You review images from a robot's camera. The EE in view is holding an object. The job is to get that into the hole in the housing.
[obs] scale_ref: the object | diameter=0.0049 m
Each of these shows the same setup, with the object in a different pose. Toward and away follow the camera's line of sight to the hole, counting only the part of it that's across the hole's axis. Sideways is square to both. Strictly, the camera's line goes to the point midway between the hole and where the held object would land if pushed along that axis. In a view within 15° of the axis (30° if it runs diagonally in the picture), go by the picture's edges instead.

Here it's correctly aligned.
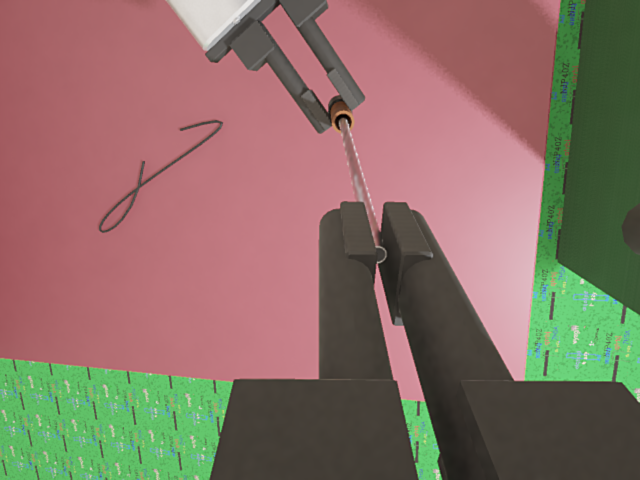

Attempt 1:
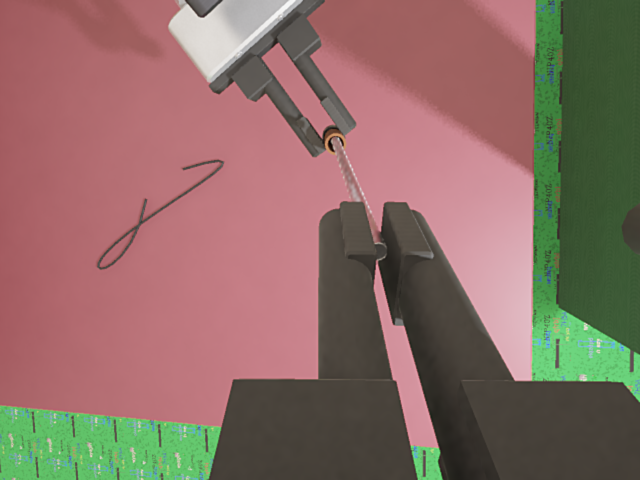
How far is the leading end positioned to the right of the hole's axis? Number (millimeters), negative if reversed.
-1

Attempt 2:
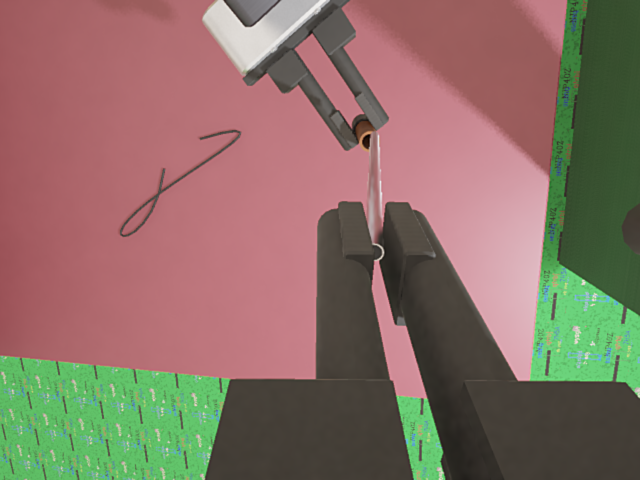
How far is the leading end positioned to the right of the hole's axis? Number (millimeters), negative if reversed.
4

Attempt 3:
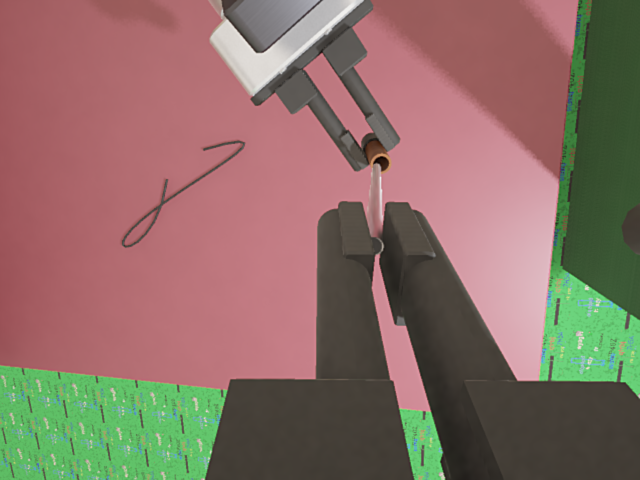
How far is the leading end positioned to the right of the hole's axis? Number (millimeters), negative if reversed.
-3

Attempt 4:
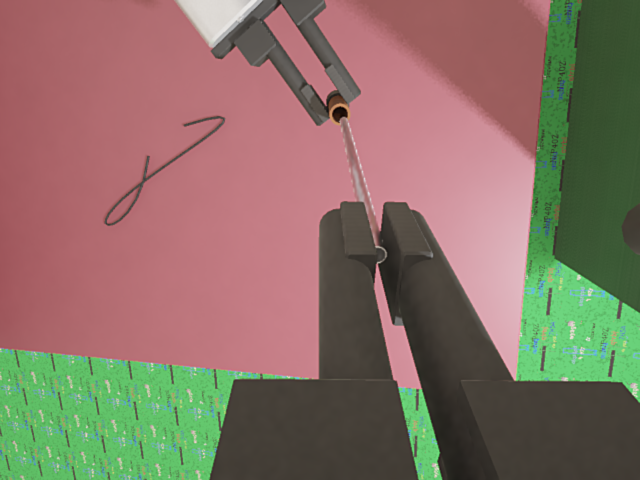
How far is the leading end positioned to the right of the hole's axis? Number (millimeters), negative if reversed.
1

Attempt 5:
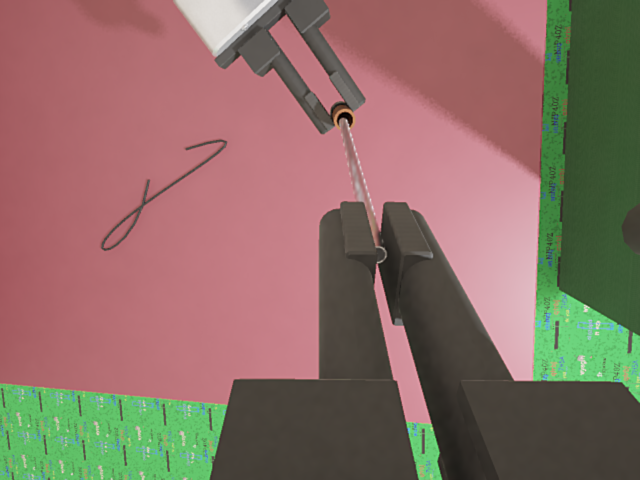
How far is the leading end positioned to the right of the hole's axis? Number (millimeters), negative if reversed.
-2

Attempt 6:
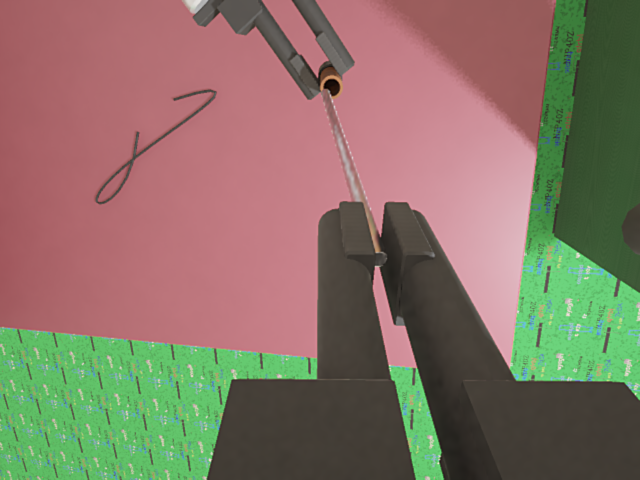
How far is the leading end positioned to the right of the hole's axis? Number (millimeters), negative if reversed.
-4

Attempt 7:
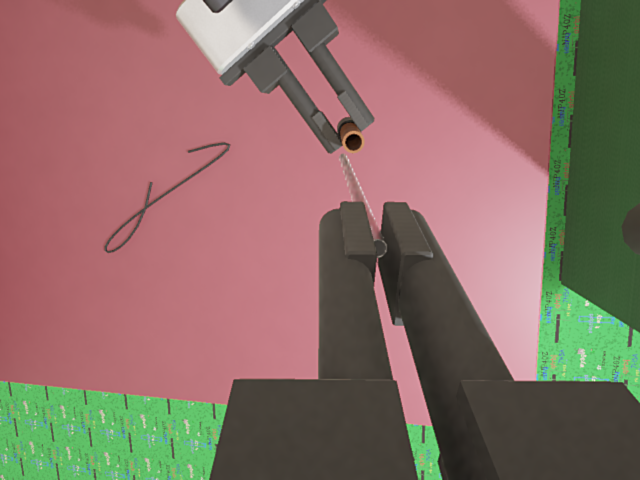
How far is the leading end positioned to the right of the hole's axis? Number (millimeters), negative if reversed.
-6
